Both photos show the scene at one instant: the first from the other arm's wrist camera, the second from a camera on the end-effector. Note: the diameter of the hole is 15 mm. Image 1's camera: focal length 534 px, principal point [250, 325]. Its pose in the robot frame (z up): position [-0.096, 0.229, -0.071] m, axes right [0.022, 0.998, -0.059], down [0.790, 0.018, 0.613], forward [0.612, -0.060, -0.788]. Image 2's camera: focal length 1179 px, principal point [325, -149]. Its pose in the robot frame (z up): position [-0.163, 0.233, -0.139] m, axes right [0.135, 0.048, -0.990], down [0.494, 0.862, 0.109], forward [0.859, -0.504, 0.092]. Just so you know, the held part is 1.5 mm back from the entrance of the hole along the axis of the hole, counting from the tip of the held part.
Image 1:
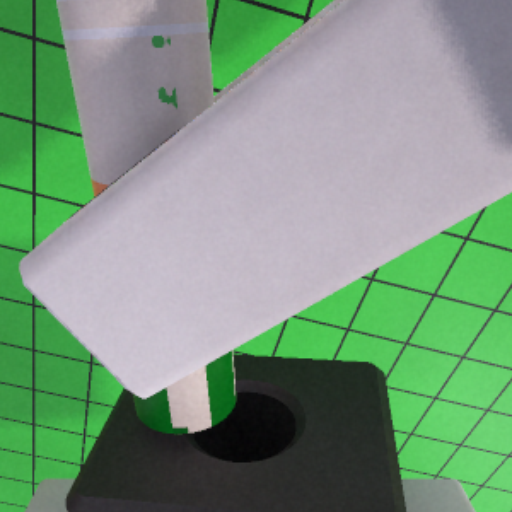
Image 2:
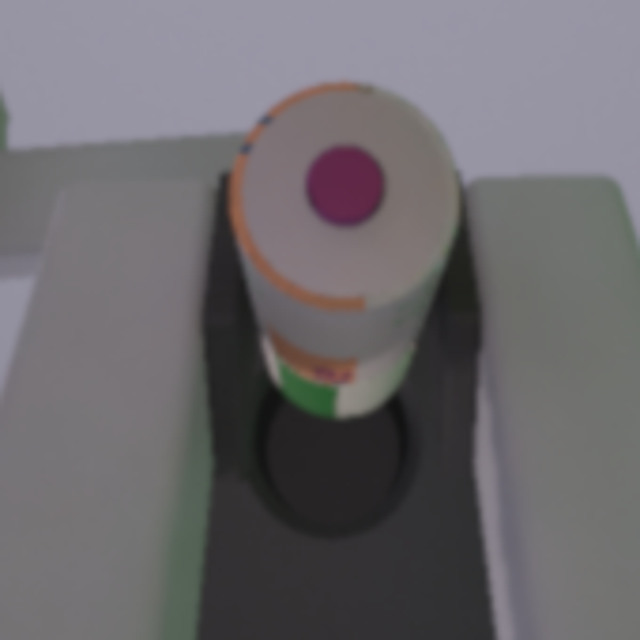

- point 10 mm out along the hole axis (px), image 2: [330, 424]
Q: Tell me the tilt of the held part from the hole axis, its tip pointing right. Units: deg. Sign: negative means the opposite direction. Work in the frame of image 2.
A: -1
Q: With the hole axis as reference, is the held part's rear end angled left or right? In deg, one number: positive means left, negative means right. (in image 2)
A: -1
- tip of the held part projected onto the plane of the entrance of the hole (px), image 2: [338, 339]
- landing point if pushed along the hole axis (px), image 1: [187, 410]
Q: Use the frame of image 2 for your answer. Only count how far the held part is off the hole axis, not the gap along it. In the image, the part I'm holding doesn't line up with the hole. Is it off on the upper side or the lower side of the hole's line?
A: upper
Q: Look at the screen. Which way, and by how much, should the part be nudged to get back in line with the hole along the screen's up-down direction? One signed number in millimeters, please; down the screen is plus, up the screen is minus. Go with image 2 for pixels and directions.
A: +8.3 mm
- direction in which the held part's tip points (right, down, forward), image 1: [0.05, 0.87, 0.50]
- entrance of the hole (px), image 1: [243, 417]
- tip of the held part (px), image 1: [186, 402]
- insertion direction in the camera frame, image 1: [0.02, 0.86, 0.51]
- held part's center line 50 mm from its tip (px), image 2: [345, 188]
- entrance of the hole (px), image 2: [331, 432]
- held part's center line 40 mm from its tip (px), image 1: [146, 102]
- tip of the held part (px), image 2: [338, 337]
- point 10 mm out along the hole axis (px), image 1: [242, 358]
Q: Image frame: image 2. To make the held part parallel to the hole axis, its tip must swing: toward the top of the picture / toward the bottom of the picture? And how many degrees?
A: up, 2 degrees
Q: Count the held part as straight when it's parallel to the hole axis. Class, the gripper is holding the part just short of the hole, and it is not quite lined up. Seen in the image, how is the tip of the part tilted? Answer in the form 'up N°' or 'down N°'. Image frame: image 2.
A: down 2°
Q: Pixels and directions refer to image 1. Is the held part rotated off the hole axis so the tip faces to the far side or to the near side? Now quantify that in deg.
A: near side, 1 degree
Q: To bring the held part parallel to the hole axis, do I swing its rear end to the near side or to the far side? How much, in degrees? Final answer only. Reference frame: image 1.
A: near side, 1 degree
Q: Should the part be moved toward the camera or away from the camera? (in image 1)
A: toward the camera
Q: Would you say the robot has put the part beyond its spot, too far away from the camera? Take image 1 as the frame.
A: Yes
